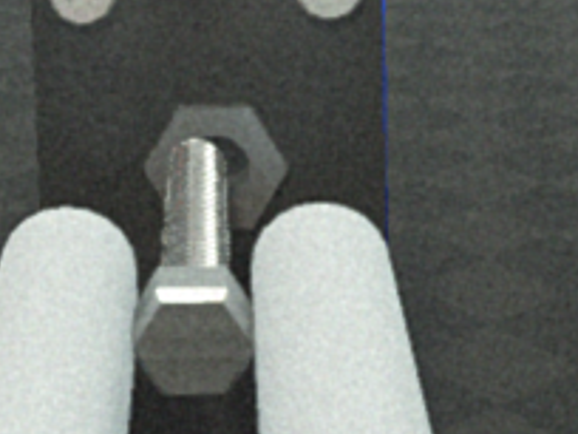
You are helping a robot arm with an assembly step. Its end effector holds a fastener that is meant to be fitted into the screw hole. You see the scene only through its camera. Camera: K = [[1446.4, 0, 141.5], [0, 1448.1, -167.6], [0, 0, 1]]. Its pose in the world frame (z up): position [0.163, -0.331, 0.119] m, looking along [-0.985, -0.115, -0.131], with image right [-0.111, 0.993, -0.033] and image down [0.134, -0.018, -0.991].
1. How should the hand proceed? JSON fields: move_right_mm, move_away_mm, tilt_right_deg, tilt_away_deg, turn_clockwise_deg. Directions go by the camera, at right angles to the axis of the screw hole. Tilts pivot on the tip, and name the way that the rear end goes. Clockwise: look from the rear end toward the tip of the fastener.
{"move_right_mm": 2.0, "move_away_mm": 1.2, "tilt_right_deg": 0, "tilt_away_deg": -5, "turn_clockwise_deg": 0}
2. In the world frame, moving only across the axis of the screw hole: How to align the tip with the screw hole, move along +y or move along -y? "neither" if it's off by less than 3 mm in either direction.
neither
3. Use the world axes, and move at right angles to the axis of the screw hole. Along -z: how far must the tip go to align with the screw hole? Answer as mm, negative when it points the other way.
+1.3
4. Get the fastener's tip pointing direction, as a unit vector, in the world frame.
[-0.99, -0.06, 0.09]
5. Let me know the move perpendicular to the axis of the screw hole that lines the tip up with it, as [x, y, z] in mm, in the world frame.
[-0.1, 1.9, -1.3]
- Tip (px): (196, 165)
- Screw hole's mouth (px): (215, 169)
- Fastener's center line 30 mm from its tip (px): (193, 333)
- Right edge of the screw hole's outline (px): (250, 169)
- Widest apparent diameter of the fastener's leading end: 57 px
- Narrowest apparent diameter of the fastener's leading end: 53 px
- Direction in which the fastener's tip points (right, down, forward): [0.04, -0.23, 0.97]
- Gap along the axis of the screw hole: 2.3 mm
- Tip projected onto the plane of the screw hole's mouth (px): (196, 157)
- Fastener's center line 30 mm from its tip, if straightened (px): (193, 301)
